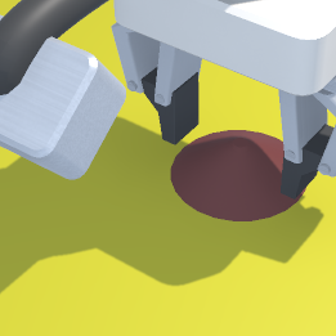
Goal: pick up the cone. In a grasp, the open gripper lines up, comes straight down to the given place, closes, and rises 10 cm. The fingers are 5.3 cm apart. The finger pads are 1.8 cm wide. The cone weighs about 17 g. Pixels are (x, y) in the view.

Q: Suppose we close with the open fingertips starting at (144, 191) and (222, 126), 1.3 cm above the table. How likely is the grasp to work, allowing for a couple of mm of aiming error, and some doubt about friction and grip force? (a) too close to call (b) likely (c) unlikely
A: c
